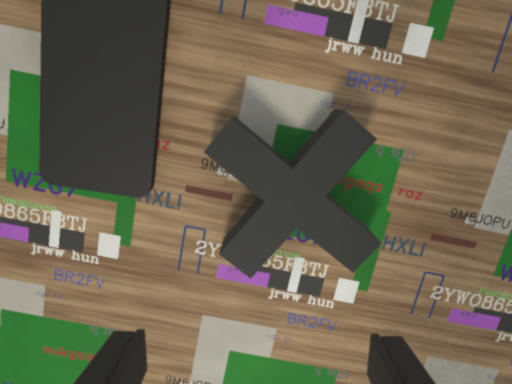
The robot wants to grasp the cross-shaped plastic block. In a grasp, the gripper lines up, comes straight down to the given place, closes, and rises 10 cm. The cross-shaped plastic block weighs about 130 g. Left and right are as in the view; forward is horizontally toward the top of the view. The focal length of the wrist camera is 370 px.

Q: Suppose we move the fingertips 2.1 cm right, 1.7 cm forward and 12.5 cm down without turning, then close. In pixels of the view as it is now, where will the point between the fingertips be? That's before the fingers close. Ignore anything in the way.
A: (292, 193)

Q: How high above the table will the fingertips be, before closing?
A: 1.6 cm

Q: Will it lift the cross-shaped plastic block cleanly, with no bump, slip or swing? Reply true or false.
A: true

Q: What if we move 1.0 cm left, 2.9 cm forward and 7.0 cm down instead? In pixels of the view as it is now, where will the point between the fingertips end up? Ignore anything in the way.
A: (237, 196)

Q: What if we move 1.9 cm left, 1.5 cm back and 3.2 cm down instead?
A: (208, 330)

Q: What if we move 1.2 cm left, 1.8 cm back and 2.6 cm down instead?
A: (226, 347)

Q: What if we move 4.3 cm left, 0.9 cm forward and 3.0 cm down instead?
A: (143, 276)
